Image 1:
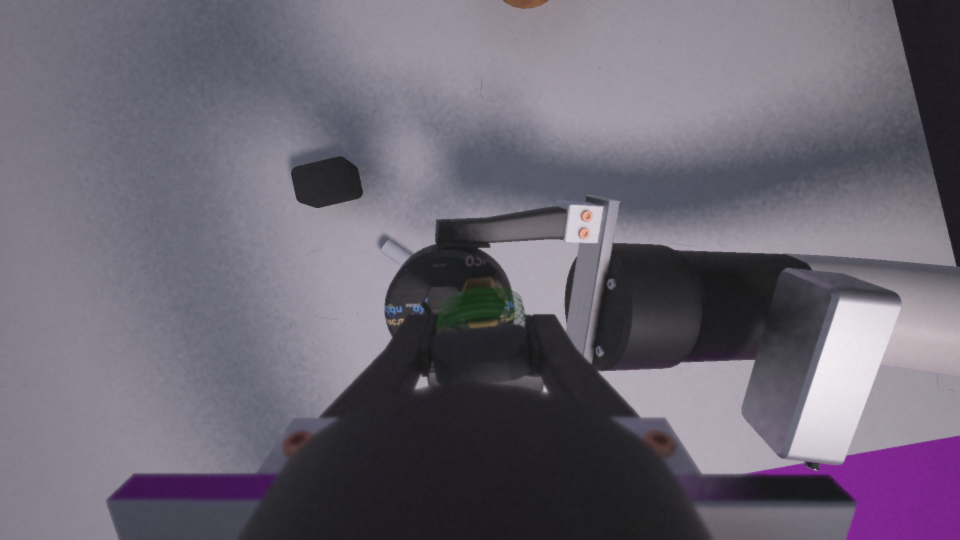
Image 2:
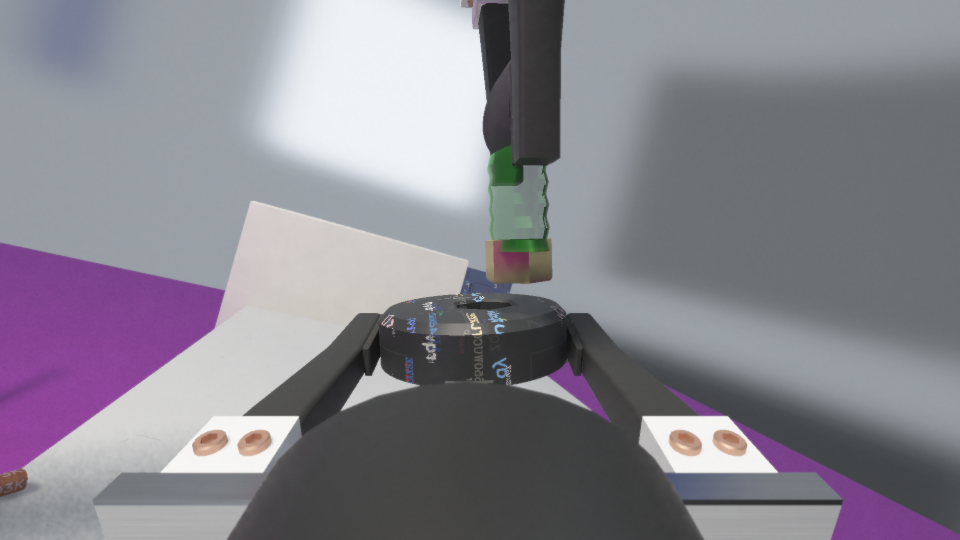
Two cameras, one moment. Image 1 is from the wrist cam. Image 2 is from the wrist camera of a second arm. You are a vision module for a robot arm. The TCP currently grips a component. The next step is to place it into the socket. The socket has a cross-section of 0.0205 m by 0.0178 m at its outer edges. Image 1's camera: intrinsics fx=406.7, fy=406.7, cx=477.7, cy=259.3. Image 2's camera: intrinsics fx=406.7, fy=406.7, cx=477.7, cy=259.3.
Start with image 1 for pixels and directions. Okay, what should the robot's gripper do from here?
Twist the component 4.5° clockwise, as seen from its back end. Move the component 15.0 mm left and 10.4 mm away from the camera. Then slide it straight in.
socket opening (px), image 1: x=444, y=306
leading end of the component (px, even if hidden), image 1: x=481, y=296
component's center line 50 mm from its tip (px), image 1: x=480, y=359
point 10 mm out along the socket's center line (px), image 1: x=442, y=315
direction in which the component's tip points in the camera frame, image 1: [0.01, -0.28, 0.96]
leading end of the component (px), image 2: x=518, y=280
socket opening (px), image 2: x=484, y=303
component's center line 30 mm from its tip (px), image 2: x=515, y=174
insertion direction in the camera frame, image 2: [0.03, 1.00, 0.06]
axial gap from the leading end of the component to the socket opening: 9.1 mm
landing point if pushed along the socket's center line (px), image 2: x=519, y=311
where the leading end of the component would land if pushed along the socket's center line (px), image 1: x=481, y=288
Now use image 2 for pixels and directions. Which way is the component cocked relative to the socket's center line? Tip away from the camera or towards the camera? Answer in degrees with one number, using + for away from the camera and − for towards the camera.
0.0
